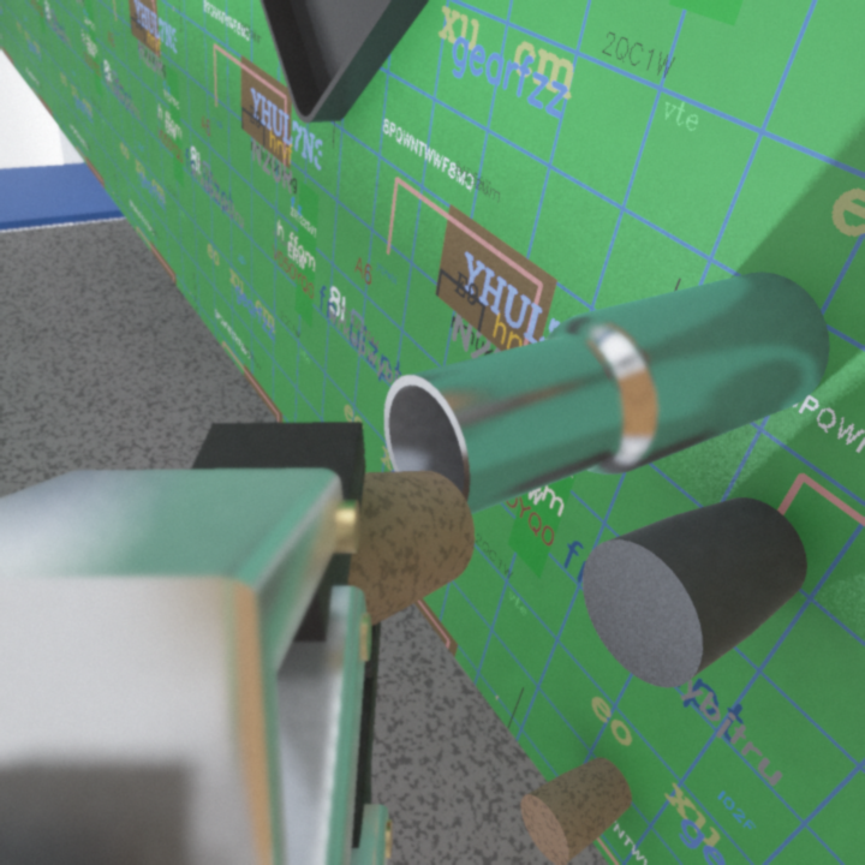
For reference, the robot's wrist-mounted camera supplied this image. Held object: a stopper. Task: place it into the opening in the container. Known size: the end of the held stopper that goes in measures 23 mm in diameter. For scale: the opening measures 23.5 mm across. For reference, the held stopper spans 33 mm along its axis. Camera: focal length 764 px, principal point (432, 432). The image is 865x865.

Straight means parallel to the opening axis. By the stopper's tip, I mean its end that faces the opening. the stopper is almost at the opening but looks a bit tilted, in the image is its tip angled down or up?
its tip is angled down.
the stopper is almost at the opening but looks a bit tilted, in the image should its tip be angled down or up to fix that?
its tip should be angled up.
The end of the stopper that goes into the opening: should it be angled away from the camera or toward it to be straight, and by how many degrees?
Toward the camera, 19°
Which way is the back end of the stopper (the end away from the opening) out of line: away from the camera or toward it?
Toward it
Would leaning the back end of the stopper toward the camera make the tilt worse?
Yes
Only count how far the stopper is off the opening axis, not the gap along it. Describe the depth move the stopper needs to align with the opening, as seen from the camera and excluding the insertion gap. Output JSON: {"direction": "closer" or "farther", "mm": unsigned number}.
{"direction": "farther", "mm": 1}
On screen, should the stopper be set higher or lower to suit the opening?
higher
